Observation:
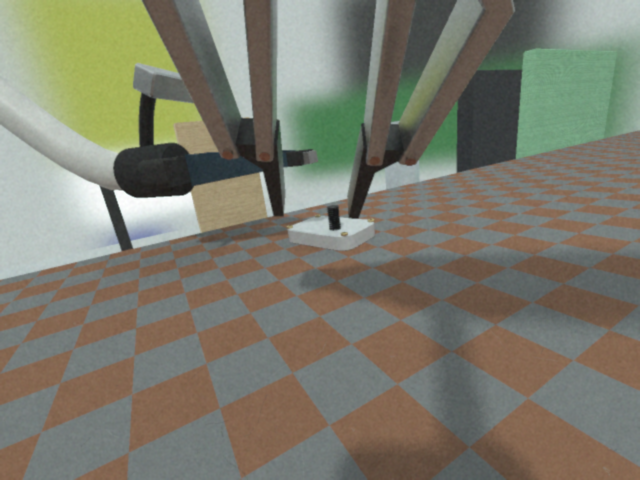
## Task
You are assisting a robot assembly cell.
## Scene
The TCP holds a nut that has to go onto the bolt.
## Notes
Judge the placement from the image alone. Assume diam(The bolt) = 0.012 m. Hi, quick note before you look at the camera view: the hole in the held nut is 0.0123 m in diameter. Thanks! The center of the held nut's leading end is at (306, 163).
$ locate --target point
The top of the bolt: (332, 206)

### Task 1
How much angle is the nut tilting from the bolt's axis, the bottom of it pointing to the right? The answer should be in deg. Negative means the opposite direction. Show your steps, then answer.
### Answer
Bottom at (306, 163)
10 mm back along its center line: (304, 152)
If it were straight, that would be at (305, 152)
The difference has a component of 0.6 px to the left
At about 1.1 px/mm, that's 0.6 / 1.1 = 0.5 mm
Its top leans asin(0.5 / 10) = 3° that way, so its bottom points to the right
Final answer: +3

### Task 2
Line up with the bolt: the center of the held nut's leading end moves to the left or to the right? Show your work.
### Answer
Bottom at (306, 163), bolt at (332, 206)
Gap along the axis ≈ 41.3 mm
Pushed straight on, it lands at (312, 207)
Its miss has a component of 20.3 px to the left
Scale that way ≈ 1.05 px/mm
Offset = 20.3 / 1.05 = 19.3 mm
Final answer: Right
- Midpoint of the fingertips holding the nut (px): (307, 156)
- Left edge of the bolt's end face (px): (326, 207)
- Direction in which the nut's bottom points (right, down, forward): [0.18, 0.93, 0.32]
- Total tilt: 3°
